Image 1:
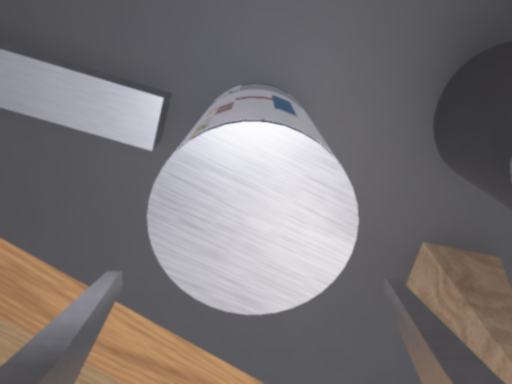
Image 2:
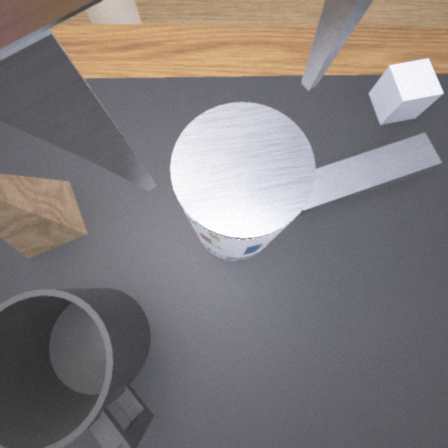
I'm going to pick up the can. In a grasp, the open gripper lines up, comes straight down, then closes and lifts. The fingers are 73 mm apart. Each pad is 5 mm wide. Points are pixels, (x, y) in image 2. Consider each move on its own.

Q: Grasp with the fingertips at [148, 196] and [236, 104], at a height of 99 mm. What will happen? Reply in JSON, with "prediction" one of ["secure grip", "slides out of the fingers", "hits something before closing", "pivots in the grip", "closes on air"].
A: {"prediction": "slides out of the fingers"}

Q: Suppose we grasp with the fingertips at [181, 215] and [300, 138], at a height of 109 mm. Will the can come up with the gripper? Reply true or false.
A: true

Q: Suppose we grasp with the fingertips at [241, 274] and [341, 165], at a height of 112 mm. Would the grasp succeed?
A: No

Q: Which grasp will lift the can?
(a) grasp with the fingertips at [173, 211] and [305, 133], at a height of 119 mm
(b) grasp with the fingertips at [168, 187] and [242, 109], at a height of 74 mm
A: (a)

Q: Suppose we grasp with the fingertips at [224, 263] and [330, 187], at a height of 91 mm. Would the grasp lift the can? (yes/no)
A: no

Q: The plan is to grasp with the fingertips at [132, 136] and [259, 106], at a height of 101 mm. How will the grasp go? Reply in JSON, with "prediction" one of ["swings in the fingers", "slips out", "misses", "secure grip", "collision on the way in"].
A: {"prediction": "misses"}

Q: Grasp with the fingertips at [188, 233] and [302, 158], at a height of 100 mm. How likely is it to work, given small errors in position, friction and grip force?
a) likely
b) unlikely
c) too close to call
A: a

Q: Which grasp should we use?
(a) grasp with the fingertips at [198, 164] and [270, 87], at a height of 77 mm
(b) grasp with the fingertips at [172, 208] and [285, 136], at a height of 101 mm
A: (b)

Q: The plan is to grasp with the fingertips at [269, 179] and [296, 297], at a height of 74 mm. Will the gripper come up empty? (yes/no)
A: yes
